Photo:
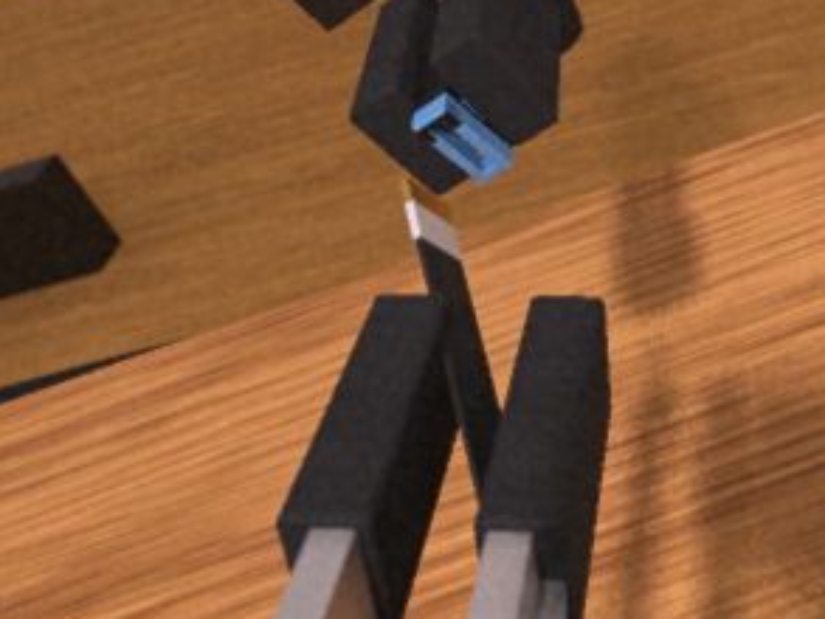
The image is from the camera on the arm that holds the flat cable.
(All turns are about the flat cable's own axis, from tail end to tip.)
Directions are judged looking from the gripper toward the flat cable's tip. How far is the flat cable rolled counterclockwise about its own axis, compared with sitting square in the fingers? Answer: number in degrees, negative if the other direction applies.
+22.3

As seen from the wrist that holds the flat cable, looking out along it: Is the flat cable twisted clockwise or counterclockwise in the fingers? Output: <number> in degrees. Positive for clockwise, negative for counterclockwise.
-22.3

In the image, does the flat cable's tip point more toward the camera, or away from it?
Away

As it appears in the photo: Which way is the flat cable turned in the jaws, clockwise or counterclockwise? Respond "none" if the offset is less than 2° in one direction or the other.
Counterclockwise
